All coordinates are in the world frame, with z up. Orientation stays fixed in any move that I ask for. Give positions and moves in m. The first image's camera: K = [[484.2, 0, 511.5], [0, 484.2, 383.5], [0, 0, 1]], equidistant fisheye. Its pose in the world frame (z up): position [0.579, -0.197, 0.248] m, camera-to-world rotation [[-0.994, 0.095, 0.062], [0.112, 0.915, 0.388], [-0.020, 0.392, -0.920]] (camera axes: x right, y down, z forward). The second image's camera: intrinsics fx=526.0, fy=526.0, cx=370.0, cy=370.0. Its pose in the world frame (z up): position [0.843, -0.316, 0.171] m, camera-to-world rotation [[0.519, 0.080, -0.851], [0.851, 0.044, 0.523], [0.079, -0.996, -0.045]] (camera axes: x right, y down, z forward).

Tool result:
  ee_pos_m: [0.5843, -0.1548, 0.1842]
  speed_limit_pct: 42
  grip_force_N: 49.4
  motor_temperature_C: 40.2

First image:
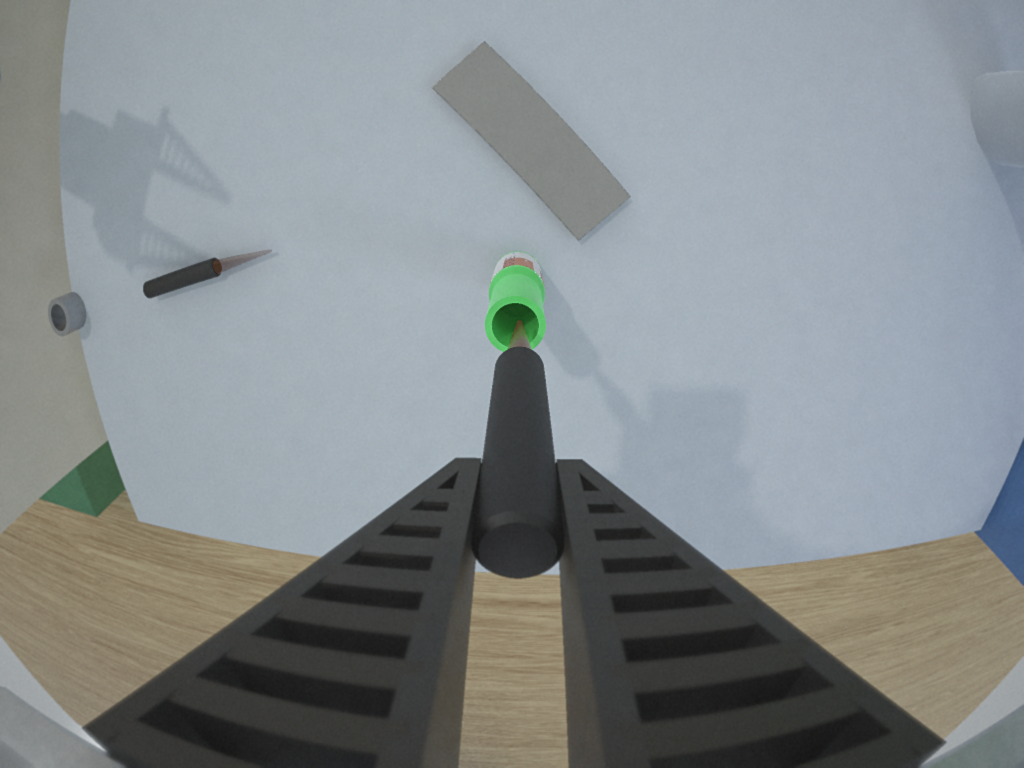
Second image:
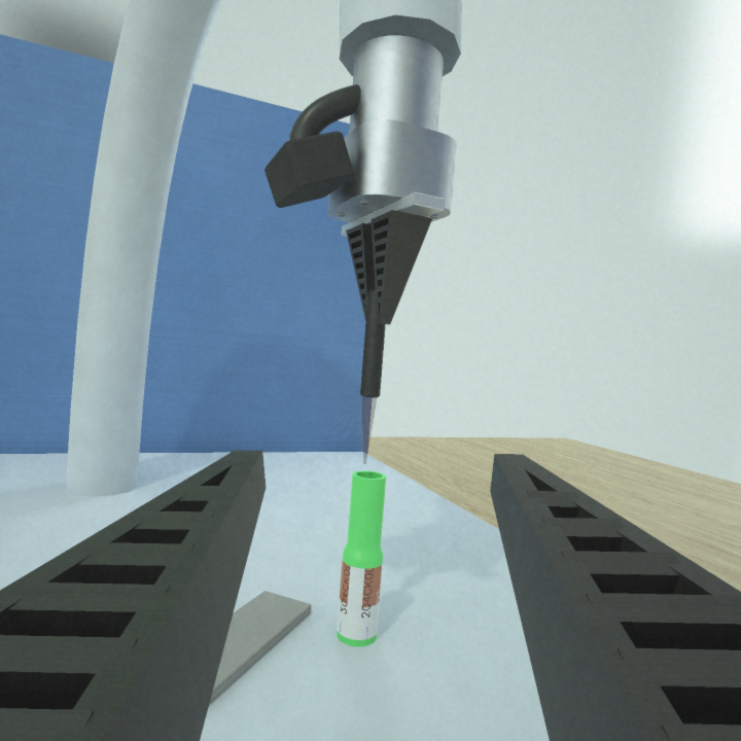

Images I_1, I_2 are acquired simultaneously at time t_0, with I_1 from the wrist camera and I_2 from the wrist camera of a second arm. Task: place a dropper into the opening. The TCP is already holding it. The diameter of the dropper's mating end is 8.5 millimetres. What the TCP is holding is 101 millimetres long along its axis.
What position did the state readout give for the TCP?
[0.5843, -0.1548, 0.1842]
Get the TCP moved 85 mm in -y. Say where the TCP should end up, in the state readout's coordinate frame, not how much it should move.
[0.5843, -0.2398, 0.1842]
